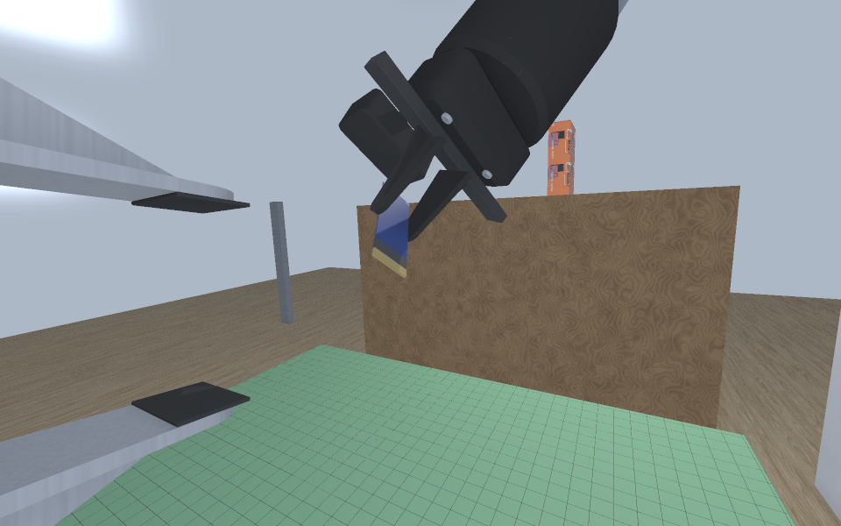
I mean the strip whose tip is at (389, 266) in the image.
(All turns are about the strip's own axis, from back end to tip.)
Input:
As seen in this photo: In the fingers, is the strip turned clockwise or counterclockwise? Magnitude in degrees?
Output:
counterclockwise, 4 deg
